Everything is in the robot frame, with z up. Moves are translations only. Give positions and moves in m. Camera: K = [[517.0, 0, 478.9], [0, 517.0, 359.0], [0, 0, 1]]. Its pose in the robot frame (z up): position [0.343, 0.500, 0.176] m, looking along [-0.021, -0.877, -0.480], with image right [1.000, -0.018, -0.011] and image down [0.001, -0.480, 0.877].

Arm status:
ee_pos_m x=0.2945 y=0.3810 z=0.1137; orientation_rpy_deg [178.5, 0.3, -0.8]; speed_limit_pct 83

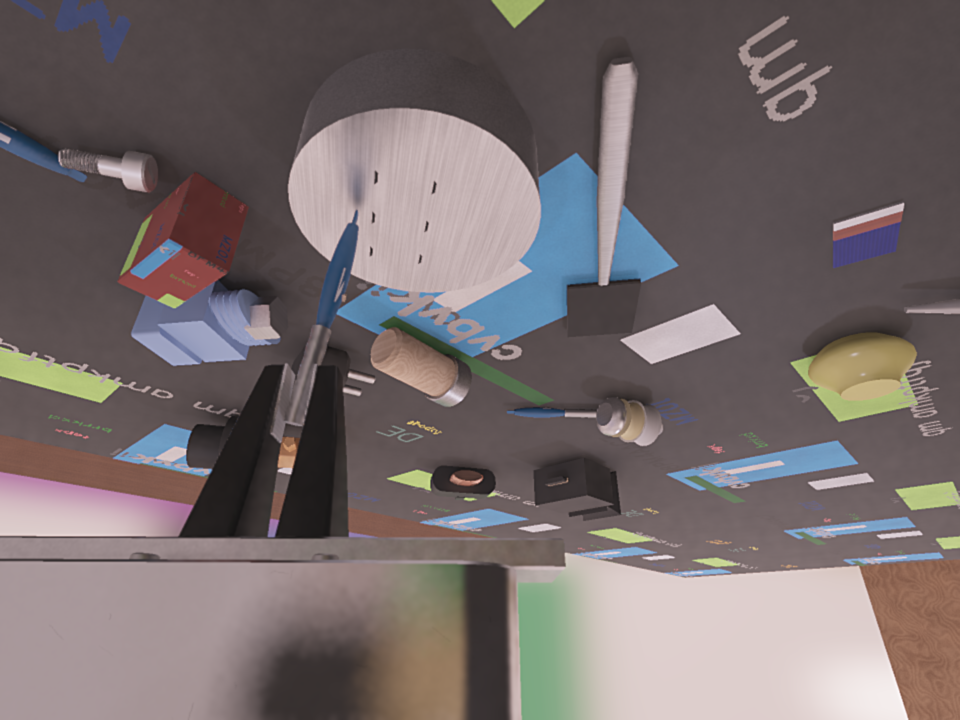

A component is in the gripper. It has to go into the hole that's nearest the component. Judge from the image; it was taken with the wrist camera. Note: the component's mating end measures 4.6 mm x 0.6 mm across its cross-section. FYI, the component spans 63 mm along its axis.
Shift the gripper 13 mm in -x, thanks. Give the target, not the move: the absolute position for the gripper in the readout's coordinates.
x=0.2815 y=0.3810 z=0.1137
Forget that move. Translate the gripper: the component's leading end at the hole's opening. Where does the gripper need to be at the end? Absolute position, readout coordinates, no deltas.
x=0.2985 y=0.3782 z=0.1131
